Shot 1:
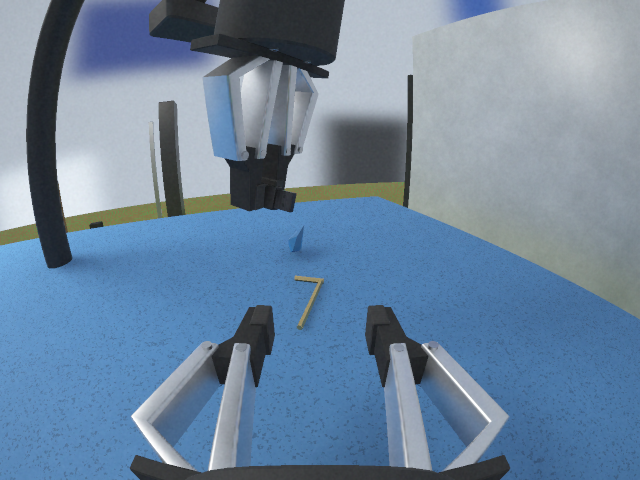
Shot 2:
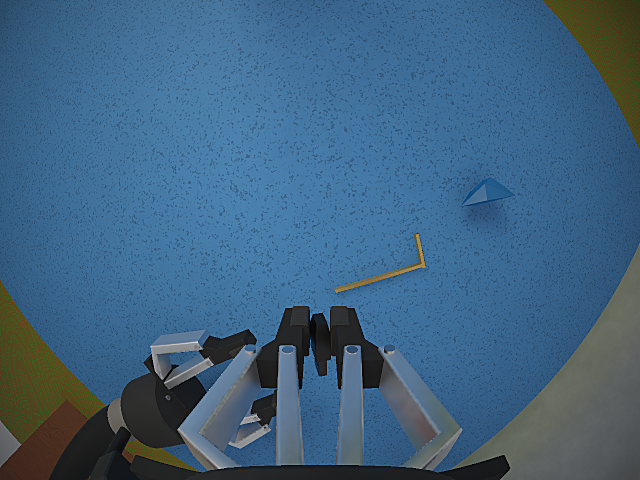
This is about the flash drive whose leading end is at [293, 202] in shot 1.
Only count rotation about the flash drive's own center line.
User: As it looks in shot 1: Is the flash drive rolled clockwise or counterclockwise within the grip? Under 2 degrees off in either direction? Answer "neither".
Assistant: Clockwise
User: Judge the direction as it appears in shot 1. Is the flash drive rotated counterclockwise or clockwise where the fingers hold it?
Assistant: Clockwise
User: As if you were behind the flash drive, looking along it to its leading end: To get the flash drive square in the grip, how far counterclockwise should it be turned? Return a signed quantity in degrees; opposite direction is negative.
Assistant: -12.6
